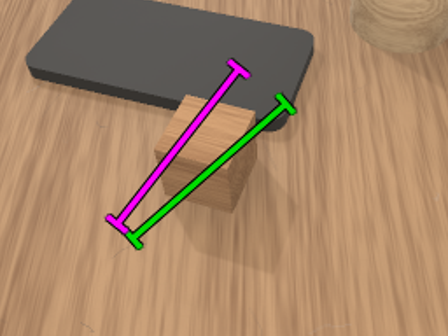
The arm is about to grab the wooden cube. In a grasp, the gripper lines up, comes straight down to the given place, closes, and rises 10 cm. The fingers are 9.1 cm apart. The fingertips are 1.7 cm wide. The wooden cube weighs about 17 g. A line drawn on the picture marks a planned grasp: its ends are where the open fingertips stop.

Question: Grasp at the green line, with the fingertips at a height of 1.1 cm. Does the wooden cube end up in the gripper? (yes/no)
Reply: yes
